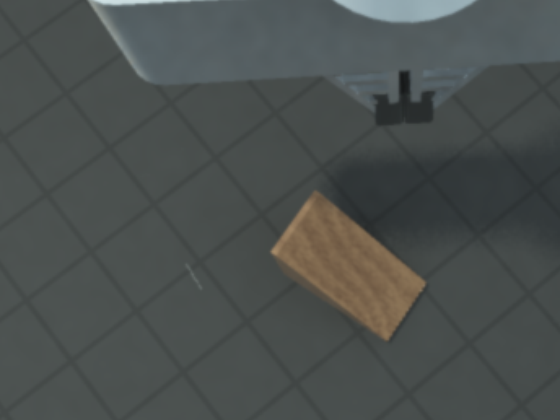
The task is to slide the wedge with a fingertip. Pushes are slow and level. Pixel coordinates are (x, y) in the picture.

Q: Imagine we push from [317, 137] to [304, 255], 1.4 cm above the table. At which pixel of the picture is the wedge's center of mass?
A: [338, 262]

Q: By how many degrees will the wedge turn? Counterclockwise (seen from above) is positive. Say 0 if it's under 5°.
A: 30
